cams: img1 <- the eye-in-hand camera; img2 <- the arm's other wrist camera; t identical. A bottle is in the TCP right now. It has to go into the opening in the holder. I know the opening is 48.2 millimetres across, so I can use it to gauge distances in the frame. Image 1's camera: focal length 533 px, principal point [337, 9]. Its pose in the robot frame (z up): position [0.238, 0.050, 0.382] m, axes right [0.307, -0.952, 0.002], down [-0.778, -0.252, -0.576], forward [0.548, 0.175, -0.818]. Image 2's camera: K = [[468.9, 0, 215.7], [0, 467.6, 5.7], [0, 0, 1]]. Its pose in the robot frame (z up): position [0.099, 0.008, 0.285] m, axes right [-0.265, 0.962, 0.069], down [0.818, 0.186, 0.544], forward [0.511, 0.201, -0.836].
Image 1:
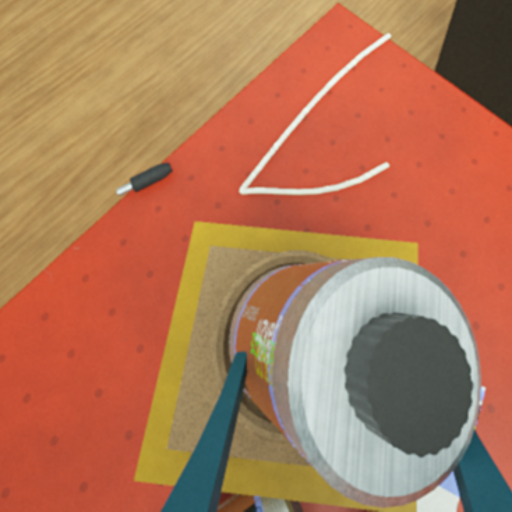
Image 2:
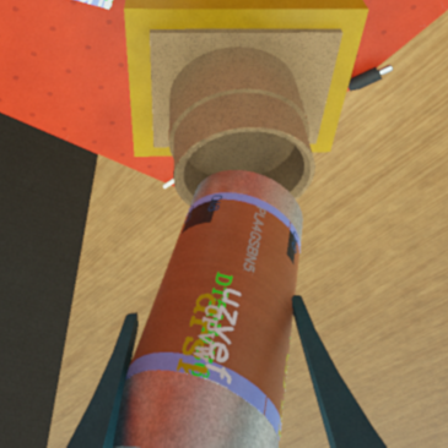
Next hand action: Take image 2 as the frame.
Tilt the bottle's tail end 17 deg right and 10 deg away from the camera, pivoting on its leading end. Then guide it straight in.
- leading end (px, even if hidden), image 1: [291, 334]
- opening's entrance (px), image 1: [292, 337]
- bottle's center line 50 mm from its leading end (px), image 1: [340, 352]
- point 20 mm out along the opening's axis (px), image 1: [288, 333]
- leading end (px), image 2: [248, 208]
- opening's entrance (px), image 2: [244, 177]
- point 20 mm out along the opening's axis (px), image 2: [251, 225]
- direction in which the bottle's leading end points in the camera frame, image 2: [0.25, -0.42, 0.87]
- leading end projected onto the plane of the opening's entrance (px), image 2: [243, 177]
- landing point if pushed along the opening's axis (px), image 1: [294, 337]
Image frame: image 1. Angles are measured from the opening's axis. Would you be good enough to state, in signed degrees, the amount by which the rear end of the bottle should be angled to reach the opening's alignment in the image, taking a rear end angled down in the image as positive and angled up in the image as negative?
-8°
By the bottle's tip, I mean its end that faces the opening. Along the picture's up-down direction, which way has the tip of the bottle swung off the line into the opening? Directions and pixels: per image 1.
Upward
